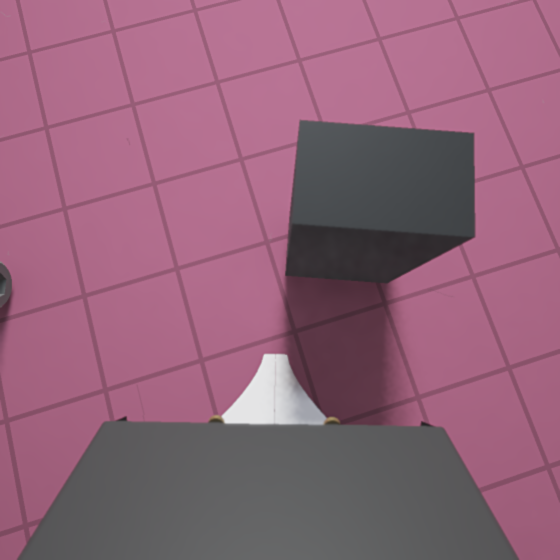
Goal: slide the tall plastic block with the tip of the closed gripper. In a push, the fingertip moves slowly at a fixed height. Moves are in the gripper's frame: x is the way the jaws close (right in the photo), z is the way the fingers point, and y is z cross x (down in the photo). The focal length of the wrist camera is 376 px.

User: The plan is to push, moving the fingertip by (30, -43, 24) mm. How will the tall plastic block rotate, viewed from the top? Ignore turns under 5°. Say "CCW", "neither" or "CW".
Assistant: neither
